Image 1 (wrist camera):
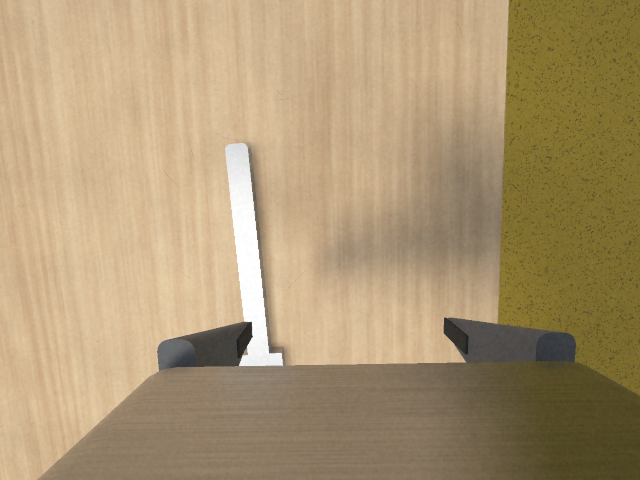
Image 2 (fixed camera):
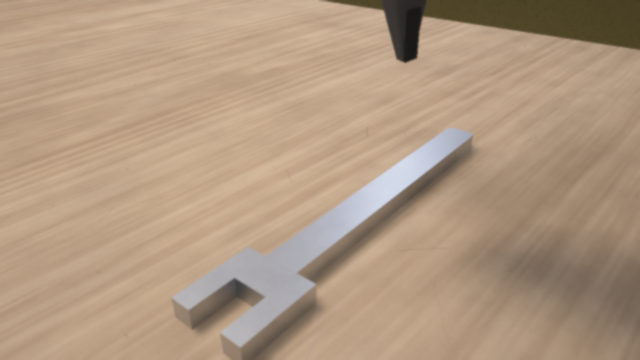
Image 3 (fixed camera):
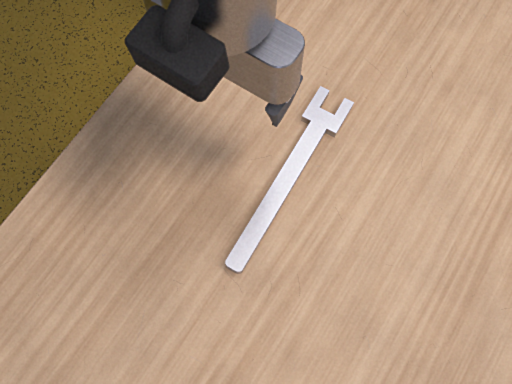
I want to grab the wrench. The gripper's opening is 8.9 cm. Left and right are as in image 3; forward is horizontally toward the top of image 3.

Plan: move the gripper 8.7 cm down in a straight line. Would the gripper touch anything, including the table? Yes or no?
Yes
